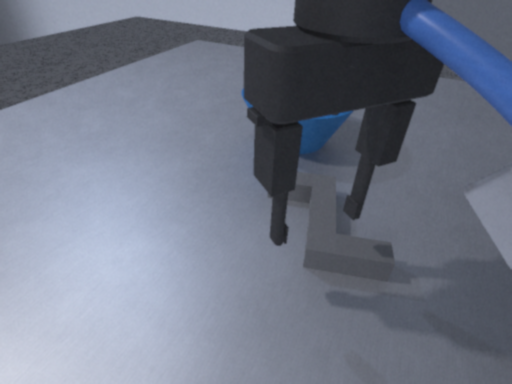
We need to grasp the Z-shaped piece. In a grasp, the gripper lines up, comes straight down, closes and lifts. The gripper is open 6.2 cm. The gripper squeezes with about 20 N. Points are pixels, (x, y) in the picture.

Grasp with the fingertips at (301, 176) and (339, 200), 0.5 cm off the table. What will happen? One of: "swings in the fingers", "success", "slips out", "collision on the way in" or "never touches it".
slips out
